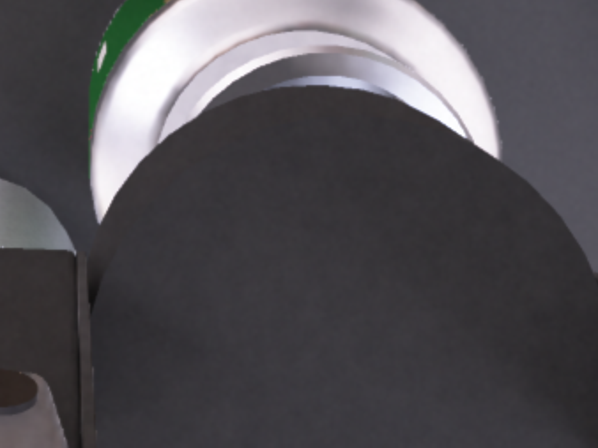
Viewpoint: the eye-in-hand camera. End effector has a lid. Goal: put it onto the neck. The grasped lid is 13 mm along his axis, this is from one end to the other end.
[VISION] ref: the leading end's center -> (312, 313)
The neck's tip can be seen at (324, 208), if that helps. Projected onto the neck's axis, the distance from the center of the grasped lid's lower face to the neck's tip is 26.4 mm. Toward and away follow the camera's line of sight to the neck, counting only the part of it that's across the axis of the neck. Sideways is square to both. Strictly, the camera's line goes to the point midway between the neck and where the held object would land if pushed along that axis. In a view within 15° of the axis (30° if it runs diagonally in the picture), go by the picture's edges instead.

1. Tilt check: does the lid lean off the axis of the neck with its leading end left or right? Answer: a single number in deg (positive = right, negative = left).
-1
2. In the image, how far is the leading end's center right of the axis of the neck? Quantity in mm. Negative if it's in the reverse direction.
-7.0
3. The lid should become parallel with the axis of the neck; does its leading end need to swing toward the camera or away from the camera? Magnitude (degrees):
1 degree away
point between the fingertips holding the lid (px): (331, 340)
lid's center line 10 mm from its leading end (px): (339, 361)
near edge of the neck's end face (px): (243, 74)
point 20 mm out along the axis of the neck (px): (367, 271)
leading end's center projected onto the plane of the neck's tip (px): (266, 222)
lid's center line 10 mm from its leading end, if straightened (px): (336, 361)
